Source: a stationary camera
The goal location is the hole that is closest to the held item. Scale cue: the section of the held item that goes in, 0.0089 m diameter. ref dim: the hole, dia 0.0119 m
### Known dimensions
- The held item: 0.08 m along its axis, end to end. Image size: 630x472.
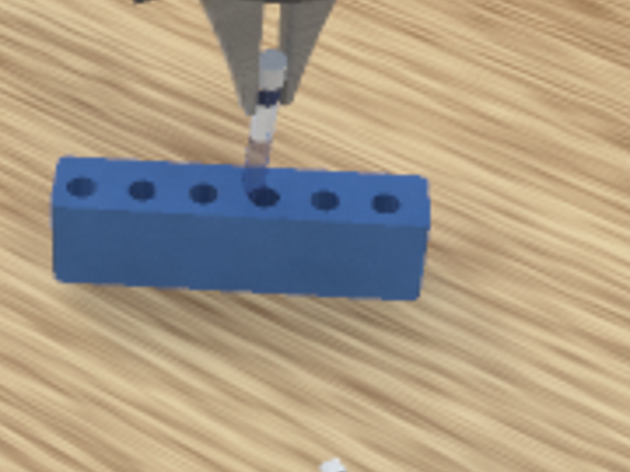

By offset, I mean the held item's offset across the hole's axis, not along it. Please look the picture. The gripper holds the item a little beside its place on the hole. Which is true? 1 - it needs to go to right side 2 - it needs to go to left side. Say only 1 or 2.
1
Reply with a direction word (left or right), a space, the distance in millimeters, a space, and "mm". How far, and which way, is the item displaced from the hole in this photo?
left 5 mm
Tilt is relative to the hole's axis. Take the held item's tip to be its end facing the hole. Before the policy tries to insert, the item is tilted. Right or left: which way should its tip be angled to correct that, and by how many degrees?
Right, 3 degrees
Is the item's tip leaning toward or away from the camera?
It's leaning away from the camera.
